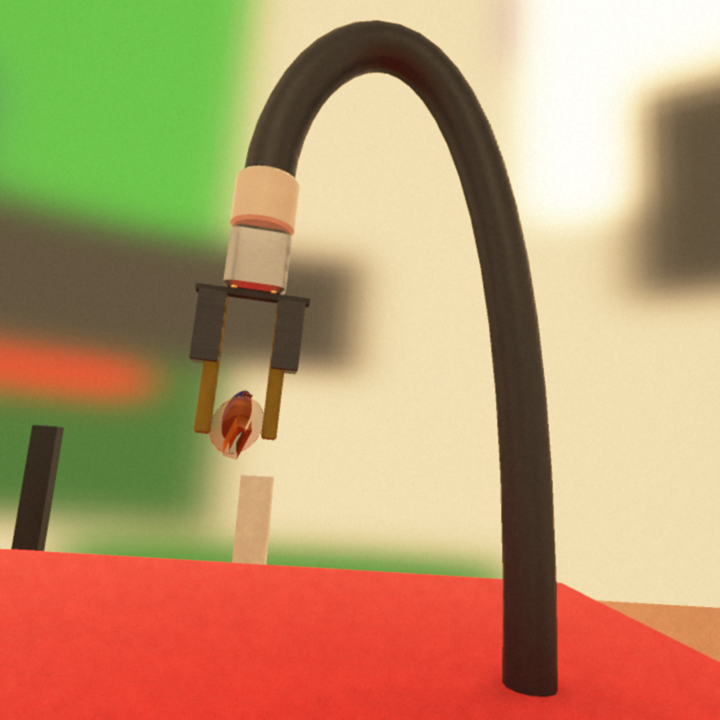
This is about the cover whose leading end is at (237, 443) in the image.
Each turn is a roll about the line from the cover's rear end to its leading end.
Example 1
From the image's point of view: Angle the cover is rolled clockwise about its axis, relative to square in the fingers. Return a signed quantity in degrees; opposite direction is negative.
19.1
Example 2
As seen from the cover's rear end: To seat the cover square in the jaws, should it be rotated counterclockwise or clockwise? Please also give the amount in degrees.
19.1° clockwise
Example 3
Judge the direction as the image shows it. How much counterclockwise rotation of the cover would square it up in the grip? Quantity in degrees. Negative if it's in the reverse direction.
19.1
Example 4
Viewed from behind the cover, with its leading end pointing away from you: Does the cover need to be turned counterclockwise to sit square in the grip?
No
